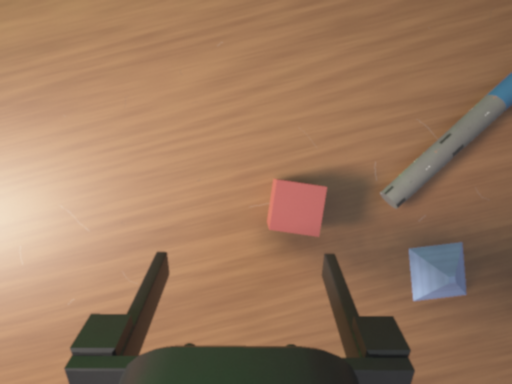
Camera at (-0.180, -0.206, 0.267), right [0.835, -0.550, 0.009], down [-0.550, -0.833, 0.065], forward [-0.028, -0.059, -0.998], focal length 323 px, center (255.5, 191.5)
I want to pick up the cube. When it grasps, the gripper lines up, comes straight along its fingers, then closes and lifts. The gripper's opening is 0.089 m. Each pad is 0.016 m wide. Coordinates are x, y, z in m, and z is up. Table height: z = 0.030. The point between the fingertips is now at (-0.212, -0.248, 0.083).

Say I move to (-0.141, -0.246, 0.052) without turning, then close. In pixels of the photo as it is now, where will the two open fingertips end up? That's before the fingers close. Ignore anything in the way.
(267, 187) and (400, 189)

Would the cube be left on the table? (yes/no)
no
